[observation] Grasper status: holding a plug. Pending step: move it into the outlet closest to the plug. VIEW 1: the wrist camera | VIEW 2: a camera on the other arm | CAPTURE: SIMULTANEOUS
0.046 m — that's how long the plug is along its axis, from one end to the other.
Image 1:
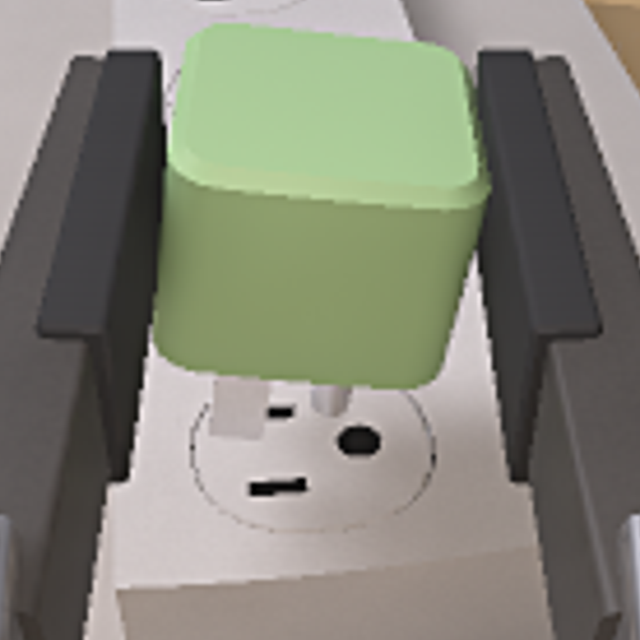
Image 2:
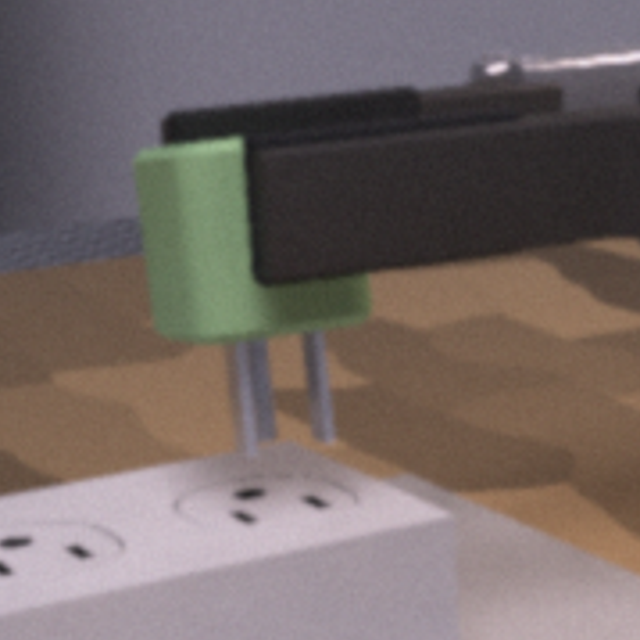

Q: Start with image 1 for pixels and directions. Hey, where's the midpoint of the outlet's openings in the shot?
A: [312, 446]
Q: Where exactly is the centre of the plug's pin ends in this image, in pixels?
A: [280, 401]
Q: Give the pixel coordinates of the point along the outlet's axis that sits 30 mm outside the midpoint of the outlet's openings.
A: [311, 281]
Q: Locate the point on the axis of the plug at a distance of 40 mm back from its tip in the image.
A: [324, 149]
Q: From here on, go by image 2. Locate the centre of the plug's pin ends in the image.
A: [275, 444]
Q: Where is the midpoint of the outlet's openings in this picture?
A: [265, 502]
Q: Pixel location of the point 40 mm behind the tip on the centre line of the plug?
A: [245, 181]
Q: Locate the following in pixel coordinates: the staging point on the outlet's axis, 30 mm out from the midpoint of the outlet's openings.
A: [252, 315]
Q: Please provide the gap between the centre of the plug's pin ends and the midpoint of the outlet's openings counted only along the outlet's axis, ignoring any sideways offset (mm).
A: 10 mm
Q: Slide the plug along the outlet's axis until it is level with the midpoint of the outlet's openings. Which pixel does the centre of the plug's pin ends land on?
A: [279, 507]
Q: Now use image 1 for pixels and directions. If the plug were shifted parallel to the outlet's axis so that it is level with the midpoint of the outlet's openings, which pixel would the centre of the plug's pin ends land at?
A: [281, 452]
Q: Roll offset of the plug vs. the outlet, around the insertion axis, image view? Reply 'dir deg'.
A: cw 7
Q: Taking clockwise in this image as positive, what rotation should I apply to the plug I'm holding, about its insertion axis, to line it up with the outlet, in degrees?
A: -7°
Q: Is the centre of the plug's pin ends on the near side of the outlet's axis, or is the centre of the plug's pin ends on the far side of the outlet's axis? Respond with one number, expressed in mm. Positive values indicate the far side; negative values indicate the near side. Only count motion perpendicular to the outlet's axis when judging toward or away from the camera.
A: -1
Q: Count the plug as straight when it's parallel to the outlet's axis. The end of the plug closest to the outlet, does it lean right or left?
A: It leans left.
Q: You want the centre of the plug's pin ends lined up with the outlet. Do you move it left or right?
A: Right
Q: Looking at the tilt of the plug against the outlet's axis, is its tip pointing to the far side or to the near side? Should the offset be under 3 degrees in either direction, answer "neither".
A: neither
